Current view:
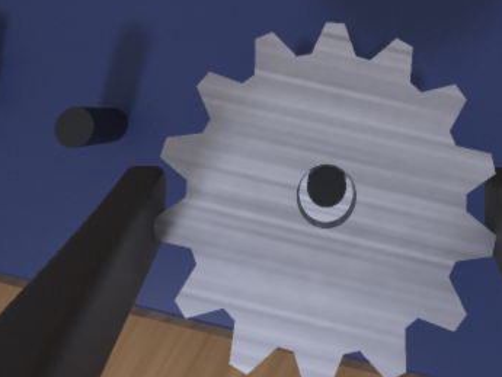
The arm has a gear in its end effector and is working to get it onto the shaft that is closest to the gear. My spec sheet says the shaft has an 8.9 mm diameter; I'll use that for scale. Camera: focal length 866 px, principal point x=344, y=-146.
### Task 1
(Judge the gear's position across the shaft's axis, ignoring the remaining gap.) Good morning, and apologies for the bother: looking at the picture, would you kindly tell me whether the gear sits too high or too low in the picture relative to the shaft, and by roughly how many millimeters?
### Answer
Too high, by 3 mm
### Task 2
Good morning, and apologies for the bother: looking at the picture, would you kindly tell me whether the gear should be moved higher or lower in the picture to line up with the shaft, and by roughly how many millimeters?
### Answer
Lower, by 3 mm
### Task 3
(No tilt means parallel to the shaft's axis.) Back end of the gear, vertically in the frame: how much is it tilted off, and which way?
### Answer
3°, up
